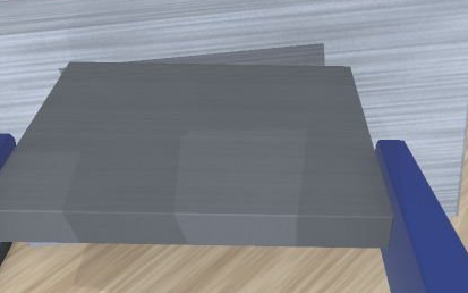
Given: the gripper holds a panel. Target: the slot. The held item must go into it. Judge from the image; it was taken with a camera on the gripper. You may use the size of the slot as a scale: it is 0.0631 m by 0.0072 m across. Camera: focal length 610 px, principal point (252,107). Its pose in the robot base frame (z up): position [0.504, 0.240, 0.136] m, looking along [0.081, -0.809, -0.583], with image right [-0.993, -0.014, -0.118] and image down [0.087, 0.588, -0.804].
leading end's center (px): (210,76)
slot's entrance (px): (191,68)
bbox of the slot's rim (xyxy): [58, 43, 325, 93]
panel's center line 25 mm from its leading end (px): (200,135)
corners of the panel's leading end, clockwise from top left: (69,61), (350,65), (347,90), (73,86)
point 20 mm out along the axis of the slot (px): (182,119)
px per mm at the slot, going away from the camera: 3.5
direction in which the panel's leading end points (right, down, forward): [0.01, -0.49, 0.87]
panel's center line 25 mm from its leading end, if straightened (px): (200,147)
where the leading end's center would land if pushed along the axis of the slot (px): (212,57)
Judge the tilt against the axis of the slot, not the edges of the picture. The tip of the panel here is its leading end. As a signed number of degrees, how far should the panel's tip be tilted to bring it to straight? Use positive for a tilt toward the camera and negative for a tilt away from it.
+6°
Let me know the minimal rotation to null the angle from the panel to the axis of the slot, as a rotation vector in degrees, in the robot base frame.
[-6, 0, -1]
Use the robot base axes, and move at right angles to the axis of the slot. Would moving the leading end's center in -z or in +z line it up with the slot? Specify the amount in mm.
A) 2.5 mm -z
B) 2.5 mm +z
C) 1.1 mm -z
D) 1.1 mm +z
A
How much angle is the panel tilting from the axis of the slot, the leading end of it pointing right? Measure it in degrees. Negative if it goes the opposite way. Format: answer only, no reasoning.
1
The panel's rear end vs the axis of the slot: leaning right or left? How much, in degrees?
left, 1°
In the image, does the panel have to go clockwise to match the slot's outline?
No.
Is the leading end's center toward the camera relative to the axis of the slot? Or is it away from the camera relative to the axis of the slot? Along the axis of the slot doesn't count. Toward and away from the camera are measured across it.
toward
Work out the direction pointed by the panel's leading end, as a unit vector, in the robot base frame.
[0.02, -0.99, -0.11]
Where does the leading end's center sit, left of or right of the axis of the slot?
right
